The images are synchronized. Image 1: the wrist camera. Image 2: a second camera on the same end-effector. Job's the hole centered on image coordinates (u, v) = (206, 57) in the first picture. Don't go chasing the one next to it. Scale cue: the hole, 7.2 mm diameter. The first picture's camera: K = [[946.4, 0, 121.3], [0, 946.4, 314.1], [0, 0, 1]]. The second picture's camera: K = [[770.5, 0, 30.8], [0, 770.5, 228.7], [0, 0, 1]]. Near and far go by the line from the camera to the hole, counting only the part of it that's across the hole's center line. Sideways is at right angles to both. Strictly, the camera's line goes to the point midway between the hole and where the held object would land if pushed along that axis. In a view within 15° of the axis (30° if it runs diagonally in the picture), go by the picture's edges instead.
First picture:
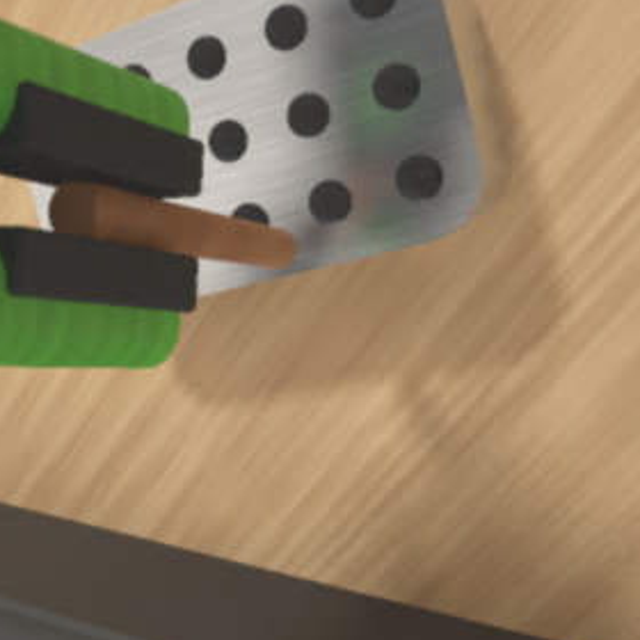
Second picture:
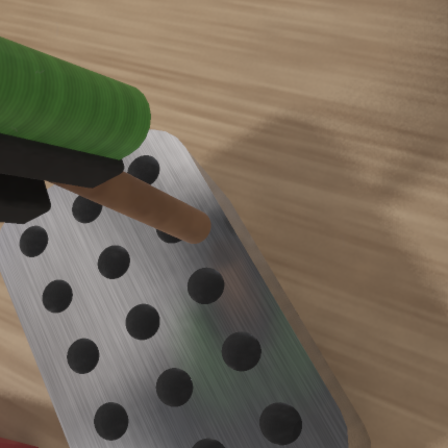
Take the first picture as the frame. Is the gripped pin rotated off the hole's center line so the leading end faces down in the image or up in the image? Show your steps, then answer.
Leading end at (278, 248)
50 mm back along its center line: (120, 219)
If it were straight, that would be at (123, 302)
The difference has a component of 82.3 px up in the image
At about 9.17 px/mm, that's 82.3 / 9.17 = 9.0 mm
Its back end leans asin(9.0 / 50) = 10° that way, so its leading end points down in the image
Final answer: down
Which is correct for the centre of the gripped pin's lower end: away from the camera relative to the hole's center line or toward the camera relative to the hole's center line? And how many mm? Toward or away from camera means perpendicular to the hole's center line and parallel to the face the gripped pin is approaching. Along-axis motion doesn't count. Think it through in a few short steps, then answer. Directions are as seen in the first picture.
The first picture: leading end at (278, 248), hole at (206, 57)
The second picture: leading end at (196, 227), hole at (82, 356)
Let g be the gap along the axis, d the offset away from the first picture's camera, and s the offset downward in the first picture
s ≈ 30.8 mm
In the first picture it looks -15.5 mm out along the axis: 0.41 g + 0.89 d - 0.21 s = -15.5
In the second picture it looks -12.0 mm out along the axis: 0.45 g - 0.49 d - 0.75 s = -12.0
Solving: g = 9.1 mm, d = -14.3 mm
Final answer: toward, 14.3 mm
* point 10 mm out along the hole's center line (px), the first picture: (180, 54)
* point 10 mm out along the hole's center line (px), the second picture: (60, 348)
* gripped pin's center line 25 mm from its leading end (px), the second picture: (122, 192)
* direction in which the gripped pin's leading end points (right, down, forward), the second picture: [0.63, 0.22, 0.75]
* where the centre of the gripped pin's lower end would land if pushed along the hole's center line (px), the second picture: (210, 241)
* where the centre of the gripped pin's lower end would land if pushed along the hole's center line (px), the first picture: (297, 242)
